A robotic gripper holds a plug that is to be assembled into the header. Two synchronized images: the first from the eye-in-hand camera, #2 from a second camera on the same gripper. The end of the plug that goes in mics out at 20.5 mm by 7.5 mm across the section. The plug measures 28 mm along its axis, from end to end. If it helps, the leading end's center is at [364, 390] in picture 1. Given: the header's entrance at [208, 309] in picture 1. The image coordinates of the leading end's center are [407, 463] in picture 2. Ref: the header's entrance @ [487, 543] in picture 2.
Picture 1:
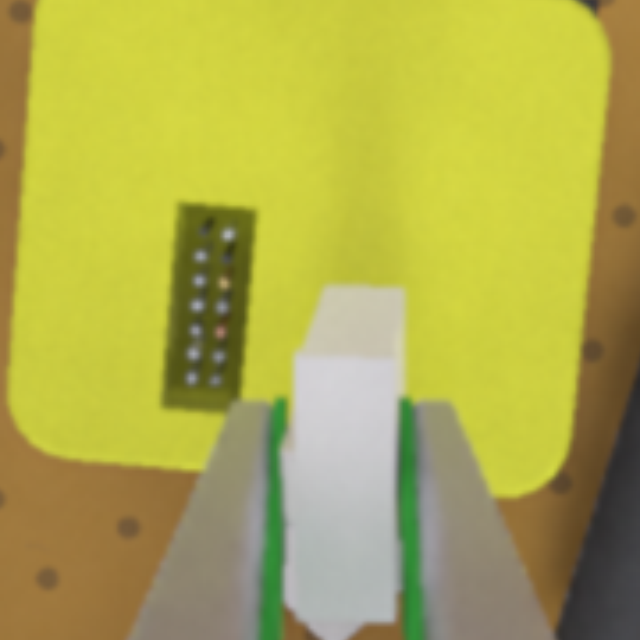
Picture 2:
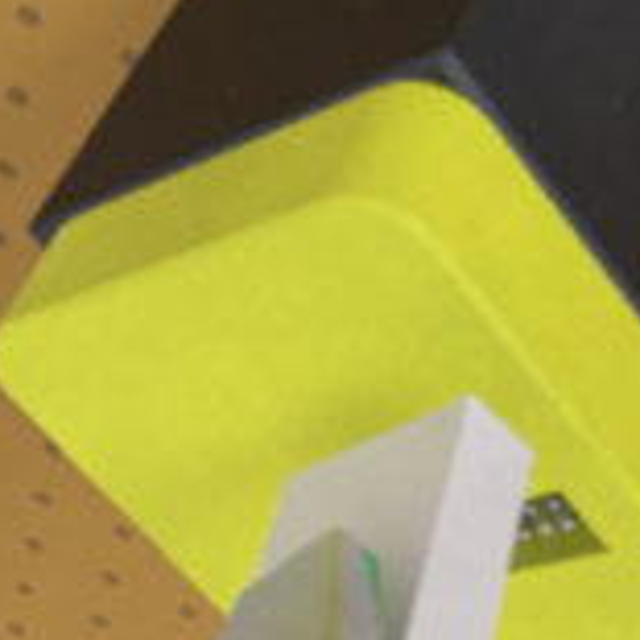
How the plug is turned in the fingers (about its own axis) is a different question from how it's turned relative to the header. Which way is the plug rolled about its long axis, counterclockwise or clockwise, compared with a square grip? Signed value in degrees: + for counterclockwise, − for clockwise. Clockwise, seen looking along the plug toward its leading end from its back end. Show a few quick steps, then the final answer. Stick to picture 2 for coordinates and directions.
Across its leading end, its midline runs from [376, 435] to [437, 490]
Square in the fingers, that would run from [376, 435] to [437, 490]
So it's rolled about 0°
Answer: 0
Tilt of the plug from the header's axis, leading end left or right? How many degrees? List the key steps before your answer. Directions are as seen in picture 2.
Leading end at [407, 463]
10 mm back along its center line: [379, 560]
If it were straight, that would be at [368, 557]
The difference has a component of 11.9 px right
At about 13.0 px/mm, that's 11.9 / 13.0 = 0.9 mm
Its back end leans asin(0.9 / 10) = 5° that way, so its leading end points left
Answer: Left, 5 degrees
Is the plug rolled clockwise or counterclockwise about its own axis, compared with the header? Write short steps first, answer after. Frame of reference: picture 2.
Across its leading end, its midline runs from [376, 435] to [437, 490]
Matched to the header, that would run from [379, 434] to [434, 491]
So it's rolled about 5° counterclockwise
Answer: Counterclockwise
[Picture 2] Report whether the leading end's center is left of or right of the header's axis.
Left
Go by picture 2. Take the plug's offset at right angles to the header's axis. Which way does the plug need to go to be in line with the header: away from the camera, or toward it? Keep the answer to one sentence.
It needs to go away from the camera.
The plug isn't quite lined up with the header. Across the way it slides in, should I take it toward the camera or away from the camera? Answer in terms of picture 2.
away
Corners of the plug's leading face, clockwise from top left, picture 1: [325, 285], [403, 286], [403, 492], [326, 490]
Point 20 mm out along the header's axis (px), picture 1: [190, 348]
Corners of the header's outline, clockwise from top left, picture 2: [370, 536], [560, 489], [611, 551], [421, 593]
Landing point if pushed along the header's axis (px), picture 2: [430, 407]
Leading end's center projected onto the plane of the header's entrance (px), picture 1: [363, 376]
